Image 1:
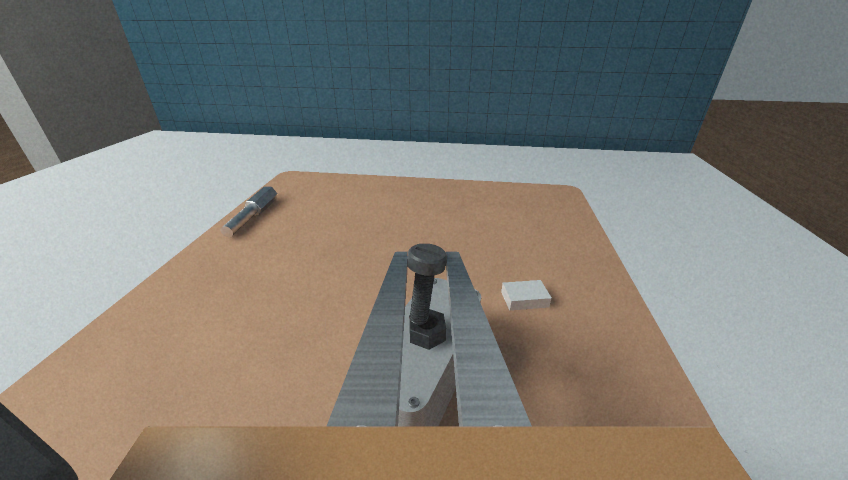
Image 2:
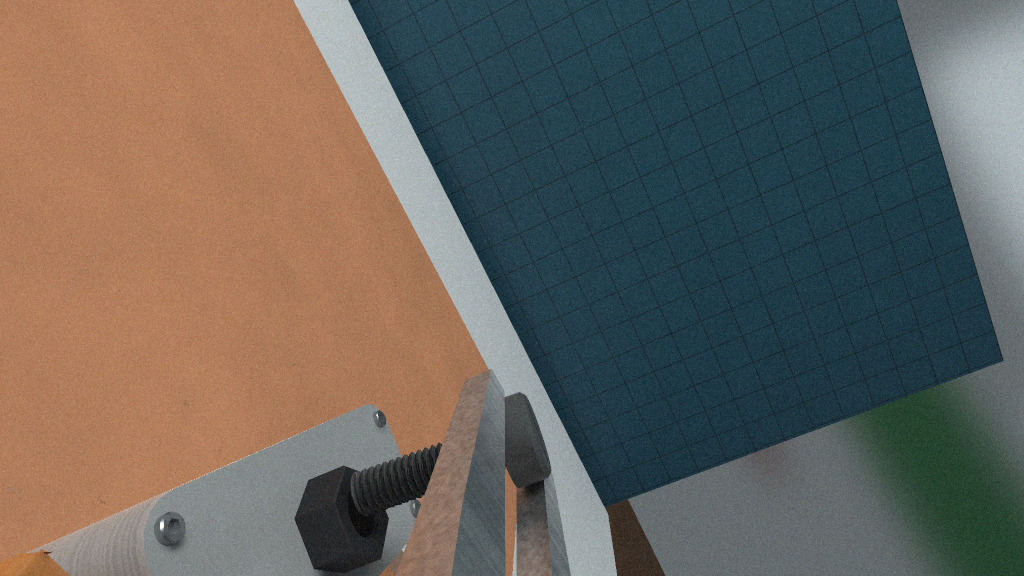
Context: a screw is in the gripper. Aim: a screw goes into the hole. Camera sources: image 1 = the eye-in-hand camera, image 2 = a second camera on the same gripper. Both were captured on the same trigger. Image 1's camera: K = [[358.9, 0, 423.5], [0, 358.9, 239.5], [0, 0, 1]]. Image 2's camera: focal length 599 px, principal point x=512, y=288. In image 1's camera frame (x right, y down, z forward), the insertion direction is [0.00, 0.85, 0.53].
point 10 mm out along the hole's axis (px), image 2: x=402, y=495
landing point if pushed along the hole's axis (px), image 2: x=352, y=497
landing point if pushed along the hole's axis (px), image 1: x=418, y=321
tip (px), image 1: x=418, y=318
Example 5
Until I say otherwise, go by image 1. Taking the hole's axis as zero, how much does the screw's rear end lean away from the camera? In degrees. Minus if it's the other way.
5.0
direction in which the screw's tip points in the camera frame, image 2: [-0.94, 0.34, 0.05]
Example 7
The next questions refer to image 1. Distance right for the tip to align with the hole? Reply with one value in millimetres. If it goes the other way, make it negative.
5
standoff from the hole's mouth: 2 mm
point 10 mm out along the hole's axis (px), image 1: x=427, y=307
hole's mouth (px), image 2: x=363, y=511
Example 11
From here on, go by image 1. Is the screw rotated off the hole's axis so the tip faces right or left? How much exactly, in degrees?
6.7° left
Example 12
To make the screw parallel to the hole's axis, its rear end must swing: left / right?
left
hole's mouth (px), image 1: x=427, y=321
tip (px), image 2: x=359, y=494
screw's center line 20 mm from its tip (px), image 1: x=422, y=288
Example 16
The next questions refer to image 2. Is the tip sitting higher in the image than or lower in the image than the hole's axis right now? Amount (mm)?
4 mm higher
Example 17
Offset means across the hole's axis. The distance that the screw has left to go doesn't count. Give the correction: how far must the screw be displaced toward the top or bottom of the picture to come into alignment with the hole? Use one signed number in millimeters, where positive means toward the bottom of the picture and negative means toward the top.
+4 mm
